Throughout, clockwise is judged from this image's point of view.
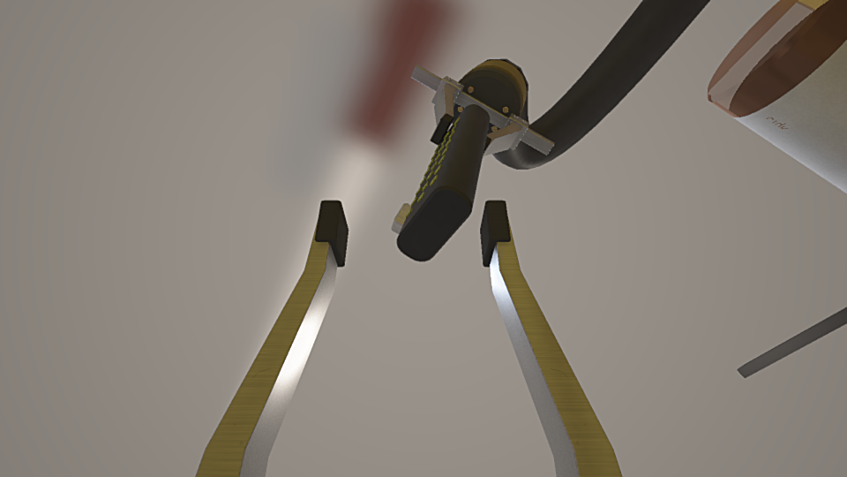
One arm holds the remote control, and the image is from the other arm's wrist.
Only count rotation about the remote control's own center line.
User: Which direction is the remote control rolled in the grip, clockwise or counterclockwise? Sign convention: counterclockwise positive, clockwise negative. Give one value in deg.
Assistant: -8
